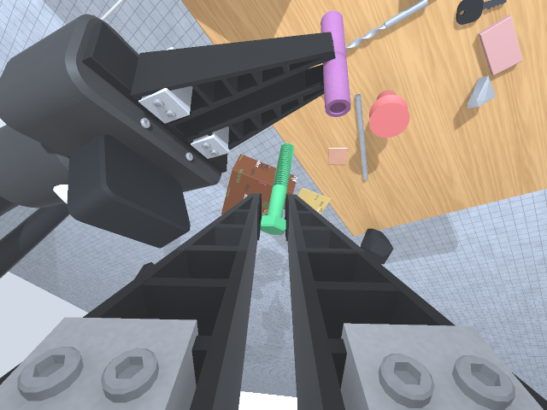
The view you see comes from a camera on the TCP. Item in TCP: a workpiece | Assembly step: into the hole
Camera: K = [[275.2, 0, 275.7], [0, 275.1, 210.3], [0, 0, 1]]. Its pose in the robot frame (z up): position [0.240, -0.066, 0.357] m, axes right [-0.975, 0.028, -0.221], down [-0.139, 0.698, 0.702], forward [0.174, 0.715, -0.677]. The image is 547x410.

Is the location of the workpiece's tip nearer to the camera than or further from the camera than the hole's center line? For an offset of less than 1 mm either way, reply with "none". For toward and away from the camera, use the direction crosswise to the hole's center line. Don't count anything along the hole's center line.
Further

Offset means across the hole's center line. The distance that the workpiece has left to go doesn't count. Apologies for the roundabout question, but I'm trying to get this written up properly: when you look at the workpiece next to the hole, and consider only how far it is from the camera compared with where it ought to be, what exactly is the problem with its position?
It's too far from the camera

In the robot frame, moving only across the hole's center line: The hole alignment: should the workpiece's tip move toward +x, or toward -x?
-x

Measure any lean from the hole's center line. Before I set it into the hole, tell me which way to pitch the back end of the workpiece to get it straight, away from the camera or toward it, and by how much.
Away from the camera by 4.8°

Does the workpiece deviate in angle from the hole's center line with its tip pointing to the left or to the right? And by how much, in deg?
Right, 7.9 degrees

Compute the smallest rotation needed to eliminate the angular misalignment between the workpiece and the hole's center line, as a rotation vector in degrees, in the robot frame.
[-4, -8, 3]

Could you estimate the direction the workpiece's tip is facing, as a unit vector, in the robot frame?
[0.03, -0.33, -0.94]

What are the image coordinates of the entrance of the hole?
(337, 108)

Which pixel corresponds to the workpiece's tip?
(287, 147)

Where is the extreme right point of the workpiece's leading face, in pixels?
(294, 147)

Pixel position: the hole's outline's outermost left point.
(330, 109)

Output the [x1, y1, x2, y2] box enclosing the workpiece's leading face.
[281, 142, 294, 151]

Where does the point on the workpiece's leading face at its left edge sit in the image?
(281, 146)

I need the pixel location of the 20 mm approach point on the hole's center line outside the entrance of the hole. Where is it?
(340, 148)

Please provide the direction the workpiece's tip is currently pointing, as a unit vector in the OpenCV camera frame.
[0.17, -0.90, 0.40]

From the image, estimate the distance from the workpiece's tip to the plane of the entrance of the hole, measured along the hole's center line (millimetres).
16 mm

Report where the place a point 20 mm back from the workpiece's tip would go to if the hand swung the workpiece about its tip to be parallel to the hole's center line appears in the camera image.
(287, 189)

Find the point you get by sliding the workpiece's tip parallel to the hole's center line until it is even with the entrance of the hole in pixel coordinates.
(287, 116)
